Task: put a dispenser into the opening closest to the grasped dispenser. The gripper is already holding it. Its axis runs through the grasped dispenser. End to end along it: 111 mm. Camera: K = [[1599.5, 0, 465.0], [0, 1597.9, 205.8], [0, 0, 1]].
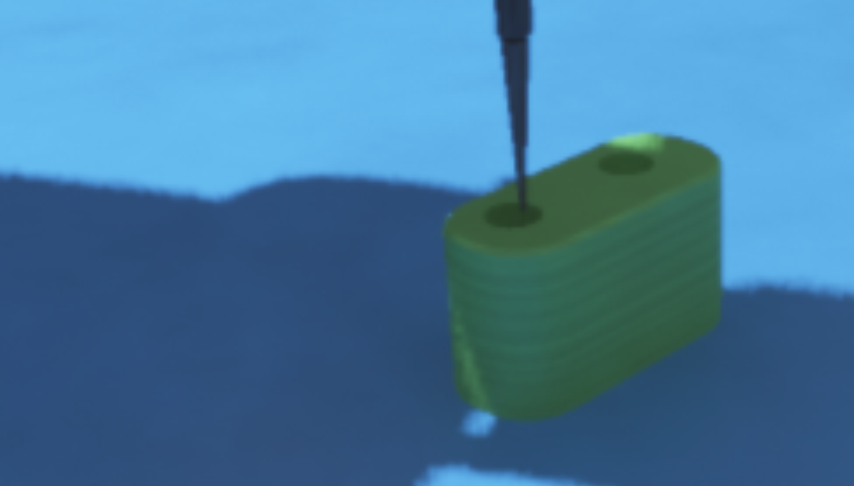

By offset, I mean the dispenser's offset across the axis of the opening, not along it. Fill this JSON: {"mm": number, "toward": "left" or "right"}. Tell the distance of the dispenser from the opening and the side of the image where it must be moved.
{"mm": 1.8, "toward": "left"}
